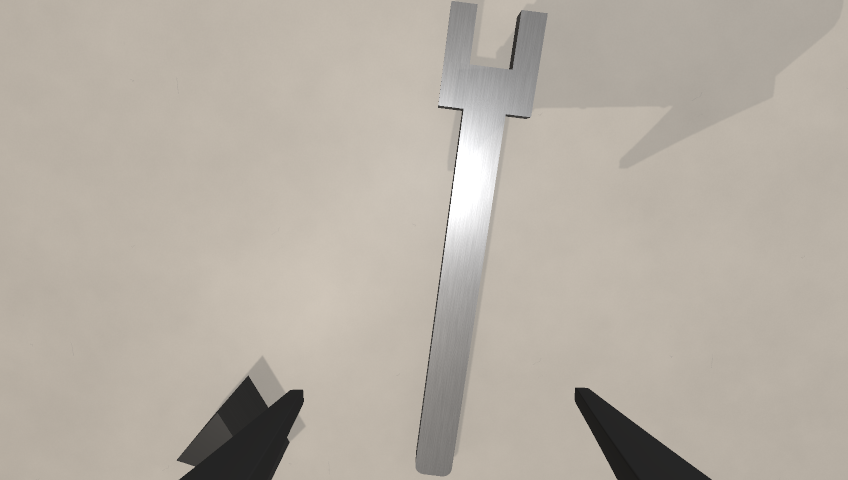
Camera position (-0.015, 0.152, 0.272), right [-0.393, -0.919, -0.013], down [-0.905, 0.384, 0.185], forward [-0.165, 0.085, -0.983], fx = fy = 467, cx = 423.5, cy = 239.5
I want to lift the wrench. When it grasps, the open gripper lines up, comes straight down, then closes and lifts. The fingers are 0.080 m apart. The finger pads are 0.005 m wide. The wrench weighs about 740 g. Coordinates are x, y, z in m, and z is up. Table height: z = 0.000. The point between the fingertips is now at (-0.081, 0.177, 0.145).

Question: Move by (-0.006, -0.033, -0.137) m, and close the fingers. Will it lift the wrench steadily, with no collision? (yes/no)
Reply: yes
